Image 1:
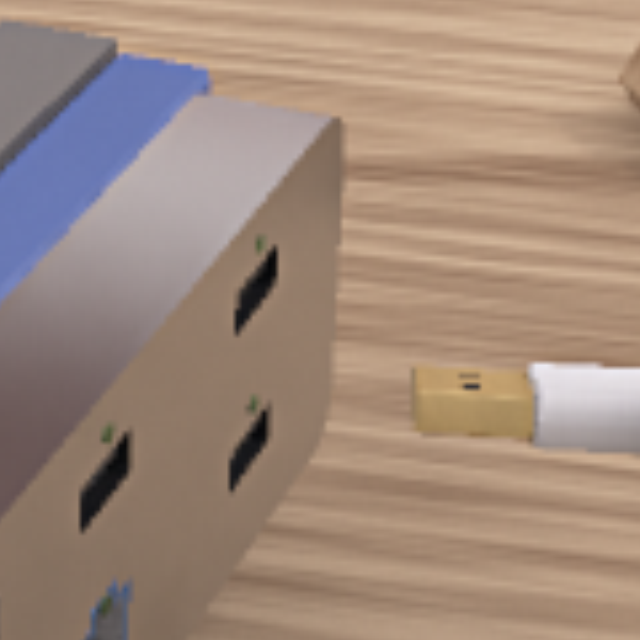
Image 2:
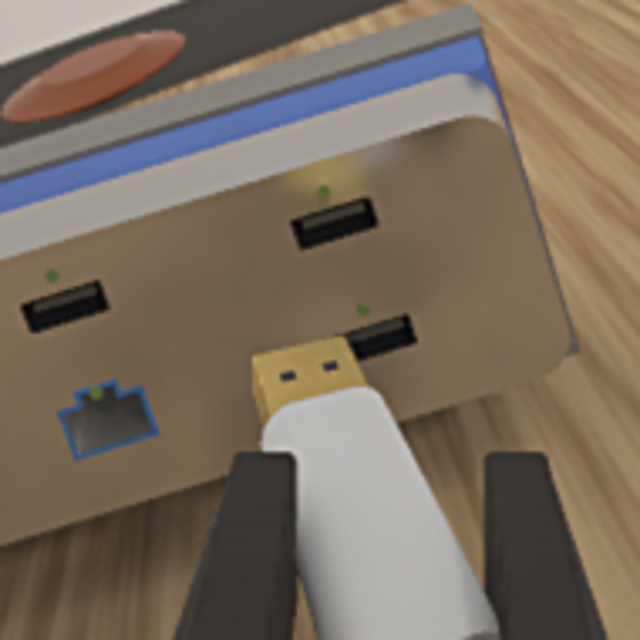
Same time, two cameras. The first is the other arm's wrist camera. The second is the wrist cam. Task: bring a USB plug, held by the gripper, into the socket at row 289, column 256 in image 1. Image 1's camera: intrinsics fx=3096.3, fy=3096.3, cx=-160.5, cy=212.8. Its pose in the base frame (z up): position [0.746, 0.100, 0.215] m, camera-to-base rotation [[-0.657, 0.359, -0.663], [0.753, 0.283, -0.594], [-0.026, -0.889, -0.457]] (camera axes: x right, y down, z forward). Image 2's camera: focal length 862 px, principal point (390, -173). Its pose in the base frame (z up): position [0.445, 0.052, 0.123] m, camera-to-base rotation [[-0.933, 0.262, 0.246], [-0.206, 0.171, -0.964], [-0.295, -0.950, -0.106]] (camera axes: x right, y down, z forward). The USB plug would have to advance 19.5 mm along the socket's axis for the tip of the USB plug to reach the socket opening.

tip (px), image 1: (413, 398)
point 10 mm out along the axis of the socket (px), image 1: (346, 307)
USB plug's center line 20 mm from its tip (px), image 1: (609, 409)
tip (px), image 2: (298, 361)
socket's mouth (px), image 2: (334, 223)
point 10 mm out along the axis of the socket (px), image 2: (332, 263)
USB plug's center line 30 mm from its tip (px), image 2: (374, 548)
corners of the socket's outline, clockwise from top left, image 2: (288, 220), (370, 194), (380, 226), (299, 251)
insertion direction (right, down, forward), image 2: [-0.03, -0.10, 0.99]
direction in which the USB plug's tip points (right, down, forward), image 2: [-0.34, -0.01, 0.94]
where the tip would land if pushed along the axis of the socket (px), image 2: (308, 268)
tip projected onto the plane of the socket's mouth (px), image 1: (235, 360)
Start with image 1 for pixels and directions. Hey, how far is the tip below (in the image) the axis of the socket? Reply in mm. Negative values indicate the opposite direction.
8
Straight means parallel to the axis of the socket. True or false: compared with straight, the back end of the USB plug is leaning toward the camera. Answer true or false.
false
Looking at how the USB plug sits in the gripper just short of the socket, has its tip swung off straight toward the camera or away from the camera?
Its tip has swung 17° toward the camera.
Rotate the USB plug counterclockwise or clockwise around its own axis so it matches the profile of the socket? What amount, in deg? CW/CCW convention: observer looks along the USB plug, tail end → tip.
counterclockwise, 17°
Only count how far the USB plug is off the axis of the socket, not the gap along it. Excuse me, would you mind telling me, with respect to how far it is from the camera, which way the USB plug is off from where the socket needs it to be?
Too near the camera
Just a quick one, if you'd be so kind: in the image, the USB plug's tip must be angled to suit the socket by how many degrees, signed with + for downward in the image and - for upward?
-9°
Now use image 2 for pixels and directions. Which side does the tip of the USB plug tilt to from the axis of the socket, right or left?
left
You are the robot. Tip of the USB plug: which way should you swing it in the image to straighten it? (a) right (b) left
a
